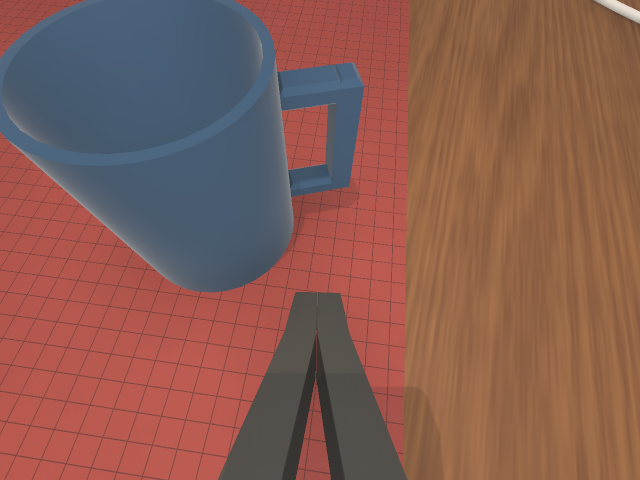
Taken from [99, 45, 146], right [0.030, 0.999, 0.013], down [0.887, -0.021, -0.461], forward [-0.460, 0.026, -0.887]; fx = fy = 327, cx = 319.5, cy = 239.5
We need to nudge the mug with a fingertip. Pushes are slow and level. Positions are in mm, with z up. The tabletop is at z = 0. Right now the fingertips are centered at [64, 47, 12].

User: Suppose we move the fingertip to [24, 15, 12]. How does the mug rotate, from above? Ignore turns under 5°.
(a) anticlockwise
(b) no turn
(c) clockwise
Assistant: b
